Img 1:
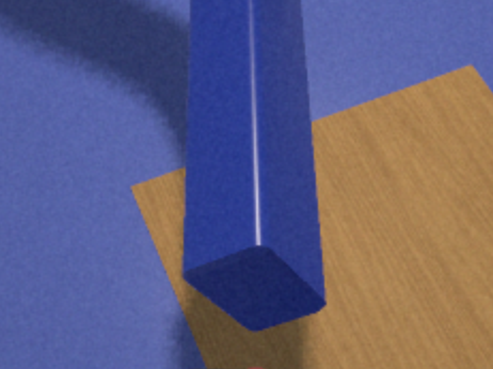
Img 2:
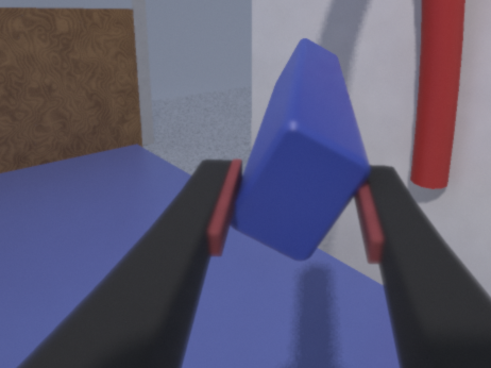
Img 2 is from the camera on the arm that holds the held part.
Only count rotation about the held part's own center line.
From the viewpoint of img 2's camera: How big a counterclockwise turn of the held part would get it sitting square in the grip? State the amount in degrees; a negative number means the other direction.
28.1
